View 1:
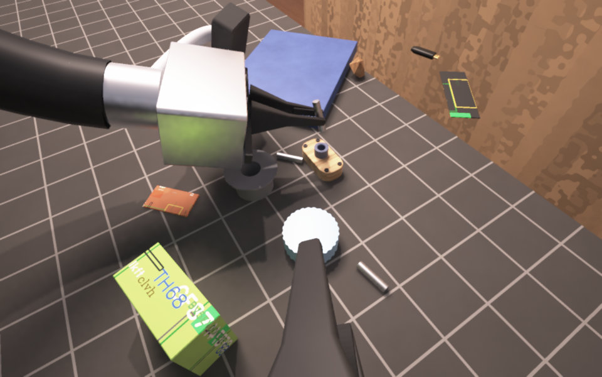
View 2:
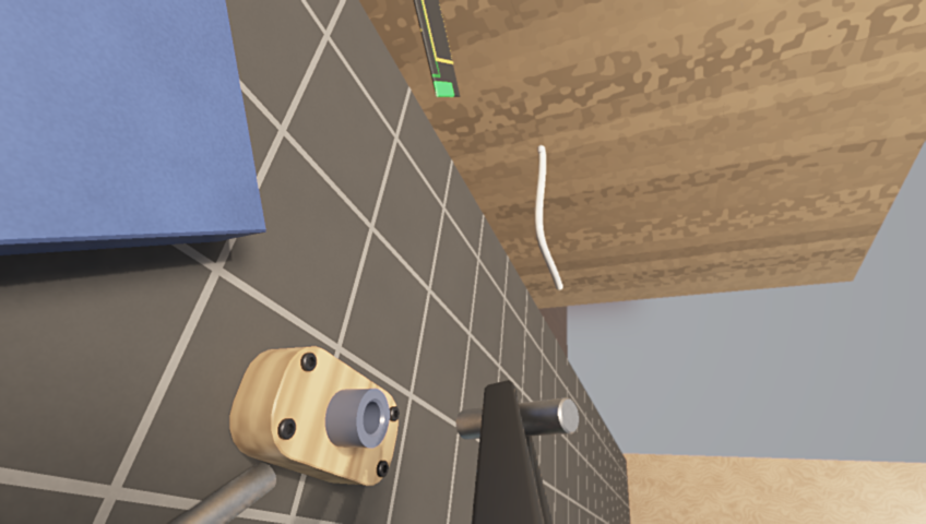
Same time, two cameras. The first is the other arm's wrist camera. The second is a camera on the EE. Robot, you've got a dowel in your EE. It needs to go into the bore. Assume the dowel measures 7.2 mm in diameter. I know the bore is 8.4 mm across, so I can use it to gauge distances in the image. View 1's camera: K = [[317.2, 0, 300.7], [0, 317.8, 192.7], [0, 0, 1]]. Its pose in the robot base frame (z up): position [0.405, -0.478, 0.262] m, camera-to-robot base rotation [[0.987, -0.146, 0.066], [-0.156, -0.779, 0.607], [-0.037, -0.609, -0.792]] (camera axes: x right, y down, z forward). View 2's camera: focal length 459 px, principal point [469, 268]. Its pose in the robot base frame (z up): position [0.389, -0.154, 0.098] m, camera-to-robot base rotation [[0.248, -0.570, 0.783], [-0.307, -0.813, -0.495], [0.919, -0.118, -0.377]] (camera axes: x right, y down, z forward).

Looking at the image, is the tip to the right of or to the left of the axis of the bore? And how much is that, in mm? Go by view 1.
1.0 mm right
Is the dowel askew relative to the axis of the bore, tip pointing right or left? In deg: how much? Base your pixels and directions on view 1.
13° right
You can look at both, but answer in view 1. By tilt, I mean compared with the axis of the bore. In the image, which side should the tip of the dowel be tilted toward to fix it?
Left
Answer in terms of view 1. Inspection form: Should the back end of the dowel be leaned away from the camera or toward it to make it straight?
The back end should be leaned 17° toward the camera.
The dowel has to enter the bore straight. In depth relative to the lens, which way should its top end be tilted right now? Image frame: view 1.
Toward the lens
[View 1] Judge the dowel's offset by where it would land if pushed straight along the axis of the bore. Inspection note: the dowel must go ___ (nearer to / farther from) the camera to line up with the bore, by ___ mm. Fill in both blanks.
Farther from, 2.8 mm
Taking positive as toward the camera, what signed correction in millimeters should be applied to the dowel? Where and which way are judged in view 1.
-2.8 mm
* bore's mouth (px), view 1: [321, 147]
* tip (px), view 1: [322, 130]
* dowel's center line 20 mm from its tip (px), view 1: [318, 111]
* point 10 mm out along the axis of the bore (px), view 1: [321, 140]
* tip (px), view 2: [465, 424]
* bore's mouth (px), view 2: [374, 417]
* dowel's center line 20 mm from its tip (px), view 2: [528, 418]
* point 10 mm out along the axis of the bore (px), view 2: [406, 417]
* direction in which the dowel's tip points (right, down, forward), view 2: [-0.71, 0.28, 0.64]
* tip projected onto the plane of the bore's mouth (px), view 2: [379, 423]
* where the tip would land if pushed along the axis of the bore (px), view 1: [322, 149]
